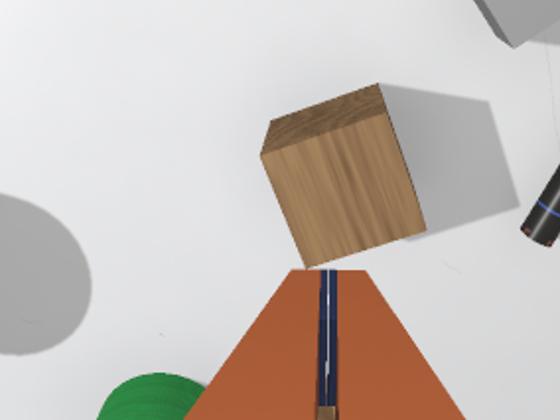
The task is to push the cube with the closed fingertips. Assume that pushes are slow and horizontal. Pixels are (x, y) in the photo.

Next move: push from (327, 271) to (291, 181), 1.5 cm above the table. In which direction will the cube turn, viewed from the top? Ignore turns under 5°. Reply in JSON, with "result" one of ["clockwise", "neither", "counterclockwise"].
{"result": "clockwise"}
